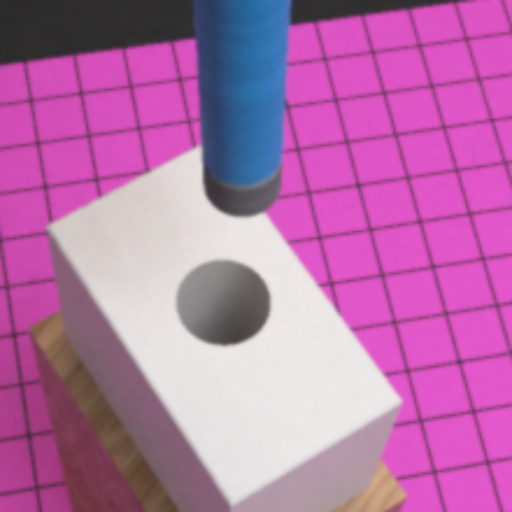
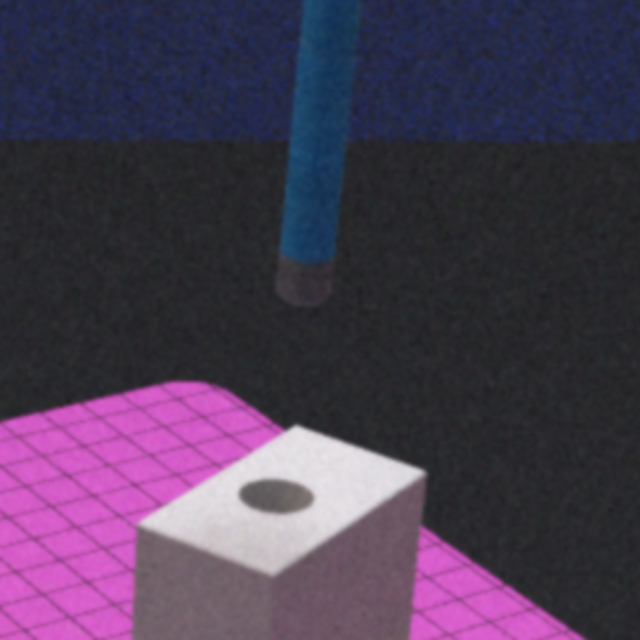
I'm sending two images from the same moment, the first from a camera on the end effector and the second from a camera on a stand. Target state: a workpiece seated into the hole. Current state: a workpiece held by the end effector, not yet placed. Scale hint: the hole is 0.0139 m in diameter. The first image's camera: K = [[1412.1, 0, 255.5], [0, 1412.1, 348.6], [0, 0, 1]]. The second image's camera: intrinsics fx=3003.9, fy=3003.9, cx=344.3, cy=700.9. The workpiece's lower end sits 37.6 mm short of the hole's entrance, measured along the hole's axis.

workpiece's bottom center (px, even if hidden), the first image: (242, 187)
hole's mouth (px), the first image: (223, 302)
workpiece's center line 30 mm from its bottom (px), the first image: (242, 37)
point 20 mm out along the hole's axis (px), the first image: (227, 236)
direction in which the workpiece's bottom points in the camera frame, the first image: [-0.01, 0.39, 0.92]
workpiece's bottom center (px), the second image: (302, 297)
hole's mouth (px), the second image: (276, 496)
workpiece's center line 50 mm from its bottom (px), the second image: (330, 19)
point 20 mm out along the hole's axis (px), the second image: (283, 394)
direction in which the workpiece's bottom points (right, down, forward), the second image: [-0.10, 0.83, 0.54]
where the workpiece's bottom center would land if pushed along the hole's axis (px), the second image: (288, 491)
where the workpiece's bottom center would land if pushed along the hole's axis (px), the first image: (231, 320)
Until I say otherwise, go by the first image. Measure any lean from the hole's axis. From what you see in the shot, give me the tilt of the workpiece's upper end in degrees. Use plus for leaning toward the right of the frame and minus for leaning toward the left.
-2°
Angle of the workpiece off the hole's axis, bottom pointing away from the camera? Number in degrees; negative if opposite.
1
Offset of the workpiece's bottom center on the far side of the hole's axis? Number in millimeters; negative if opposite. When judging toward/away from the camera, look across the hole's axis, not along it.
-2.8
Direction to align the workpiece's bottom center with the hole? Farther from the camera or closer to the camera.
farther
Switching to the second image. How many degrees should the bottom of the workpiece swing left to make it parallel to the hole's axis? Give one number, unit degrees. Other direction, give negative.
-2
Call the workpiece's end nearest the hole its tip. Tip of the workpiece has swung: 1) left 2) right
1
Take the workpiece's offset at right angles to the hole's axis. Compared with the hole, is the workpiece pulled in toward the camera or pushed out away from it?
Pushed out
